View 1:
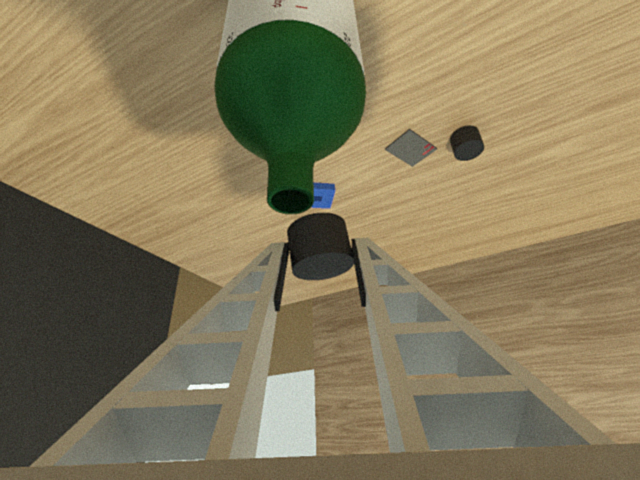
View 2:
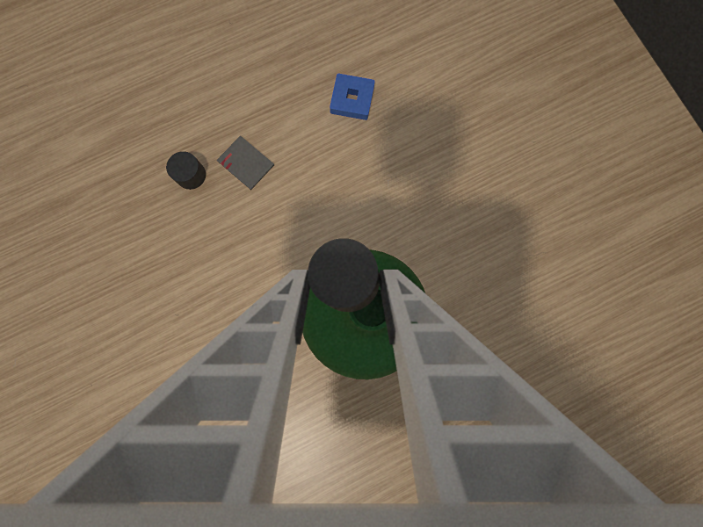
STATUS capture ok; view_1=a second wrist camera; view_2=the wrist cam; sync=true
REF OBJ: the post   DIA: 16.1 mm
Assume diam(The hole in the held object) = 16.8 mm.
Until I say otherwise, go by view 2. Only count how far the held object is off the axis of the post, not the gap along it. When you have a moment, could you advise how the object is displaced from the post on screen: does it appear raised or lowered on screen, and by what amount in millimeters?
Raised, 8 mm
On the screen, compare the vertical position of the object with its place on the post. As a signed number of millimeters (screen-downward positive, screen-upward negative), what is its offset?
-8 mm
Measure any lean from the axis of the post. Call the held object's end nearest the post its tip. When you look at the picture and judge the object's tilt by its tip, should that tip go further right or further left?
The tip should go further left.
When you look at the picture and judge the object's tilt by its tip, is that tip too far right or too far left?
The tip is too far right.
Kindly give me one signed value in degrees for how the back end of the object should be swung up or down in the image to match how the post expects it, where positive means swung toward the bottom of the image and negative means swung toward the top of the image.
+2°
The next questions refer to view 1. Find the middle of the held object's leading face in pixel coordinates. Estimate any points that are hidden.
(316, 228)
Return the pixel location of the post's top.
(290, 201)
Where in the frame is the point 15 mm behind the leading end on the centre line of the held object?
(323, 267)
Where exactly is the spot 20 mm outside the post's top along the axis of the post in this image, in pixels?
(290, 253)
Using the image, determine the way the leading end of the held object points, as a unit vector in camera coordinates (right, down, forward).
[-0.16, -0.86, 0.48]
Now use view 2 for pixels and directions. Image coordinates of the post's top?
(371, 307)
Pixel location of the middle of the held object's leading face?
(348, 280)
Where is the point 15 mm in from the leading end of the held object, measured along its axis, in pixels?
(342, 272)
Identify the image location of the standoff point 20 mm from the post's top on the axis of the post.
(376, 303)
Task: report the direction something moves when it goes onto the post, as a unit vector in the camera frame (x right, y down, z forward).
[0.00, 0.15, 0.99]
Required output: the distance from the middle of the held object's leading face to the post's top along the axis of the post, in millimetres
6 mm
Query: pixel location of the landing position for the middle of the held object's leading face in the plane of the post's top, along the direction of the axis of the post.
(348, 282)
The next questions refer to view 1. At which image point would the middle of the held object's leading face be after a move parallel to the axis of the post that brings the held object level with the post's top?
(315, 214)
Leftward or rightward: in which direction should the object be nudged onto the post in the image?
Leftward
